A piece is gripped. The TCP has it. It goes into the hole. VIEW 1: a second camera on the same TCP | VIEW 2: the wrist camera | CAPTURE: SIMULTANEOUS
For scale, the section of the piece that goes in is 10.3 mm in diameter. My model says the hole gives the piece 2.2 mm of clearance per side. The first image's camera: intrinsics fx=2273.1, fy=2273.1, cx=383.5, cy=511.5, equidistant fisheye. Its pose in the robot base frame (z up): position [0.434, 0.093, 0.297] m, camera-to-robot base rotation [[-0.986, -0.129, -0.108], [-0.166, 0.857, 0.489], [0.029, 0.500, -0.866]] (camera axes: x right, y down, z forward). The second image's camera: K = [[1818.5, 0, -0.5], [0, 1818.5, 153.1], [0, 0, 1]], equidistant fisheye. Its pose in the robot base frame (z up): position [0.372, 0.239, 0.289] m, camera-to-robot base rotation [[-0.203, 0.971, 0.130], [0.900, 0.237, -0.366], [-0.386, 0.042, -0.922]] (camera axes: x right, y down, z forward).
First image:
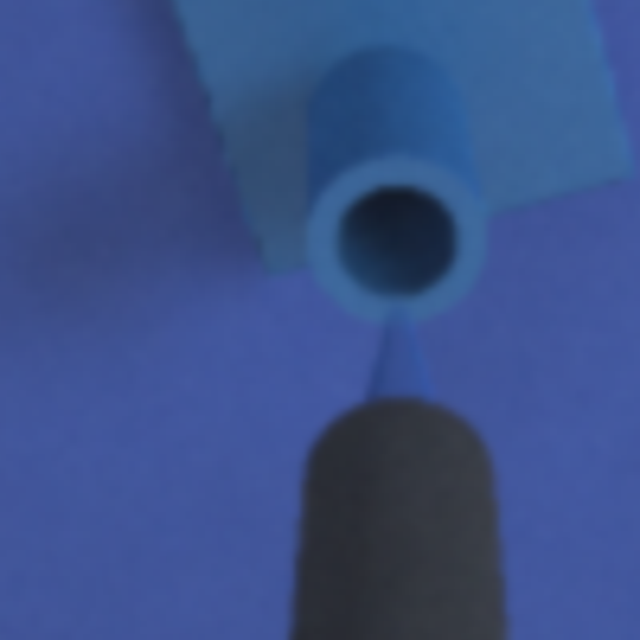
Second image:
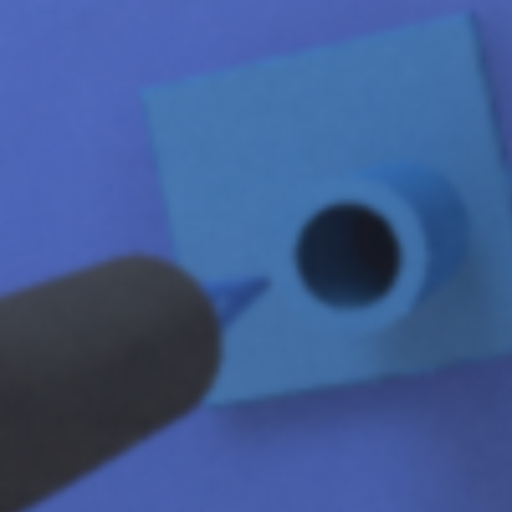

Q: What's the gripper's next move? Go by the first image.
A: Swing the piece's back end 3° to the far side, pivoting on its tip. Move the piece 4.4 mm to the far side. Then guide it straight in.
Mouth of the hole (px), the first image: (397, 242)
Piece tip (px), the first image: (399, 313)
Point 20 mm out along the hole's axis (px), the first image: (403, 313)
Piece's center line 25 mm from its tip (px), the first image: (399, 412)
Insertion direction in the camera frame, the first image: [-0.03, -0.50, 0.87]
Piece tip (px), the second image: (262, 283)
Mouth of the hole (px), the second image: (347, 256)
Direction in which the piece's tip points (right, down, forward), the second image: [0.43, -0.07, 0.90]
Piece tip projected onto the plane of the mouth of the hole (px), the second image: (316, 259)
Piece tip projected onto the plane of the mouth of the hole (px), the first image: (390, 208)

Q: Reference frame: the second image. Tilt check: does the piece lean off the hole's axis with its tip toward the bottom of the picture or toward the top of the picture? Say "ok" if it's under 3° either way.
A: ok
